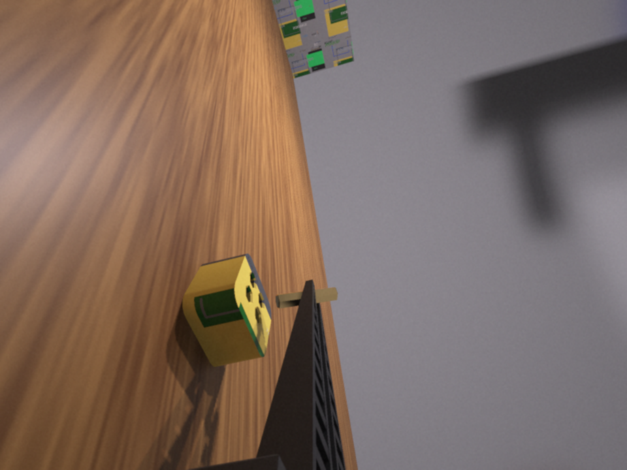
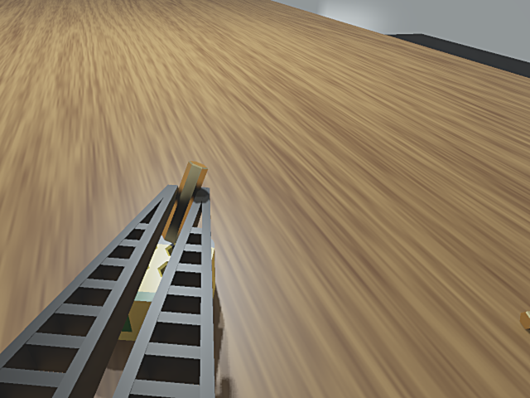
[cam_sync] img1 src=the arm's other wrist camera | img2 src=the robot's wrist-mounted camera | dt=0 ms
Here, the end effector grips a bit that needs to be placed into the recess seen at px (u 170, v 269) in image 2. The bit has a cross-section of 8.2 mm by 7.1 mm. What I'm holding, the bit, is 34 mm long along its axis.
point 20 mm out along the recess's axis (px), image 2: (165, 231)
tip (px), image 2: (170, 239)
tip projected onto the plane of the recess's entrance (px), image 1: (259, 305)
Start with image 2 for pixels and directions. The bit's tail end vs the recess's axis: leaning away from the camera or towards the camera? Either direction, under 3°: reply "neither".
away
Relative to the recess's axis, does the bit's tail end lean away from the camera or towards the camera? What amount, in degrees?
away, 14°
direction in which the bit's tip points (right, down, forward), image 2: [-0.38, 0.90, 0.22]
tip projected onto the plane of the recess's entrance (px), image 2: (172, 256)
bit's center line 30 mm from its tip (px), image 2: (195, 173)
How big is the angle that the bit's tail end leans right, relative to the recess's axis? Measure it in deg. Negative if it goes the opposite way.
24
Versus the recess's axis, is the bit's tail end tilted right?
yes
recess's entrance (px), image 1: (258, 315)
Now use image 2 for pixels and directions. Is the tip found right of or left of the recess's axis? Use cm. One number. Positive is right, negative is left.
0.15
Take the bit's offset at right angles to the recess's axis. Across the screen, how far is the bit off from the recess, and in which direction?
1.5 mm to the right
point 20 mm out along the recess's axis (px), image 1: (295, 307)
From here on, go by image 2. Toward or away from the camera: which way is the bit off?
Away from the camera
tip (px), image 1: (277, 301)
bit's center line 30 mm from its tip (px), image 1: (329, 294)
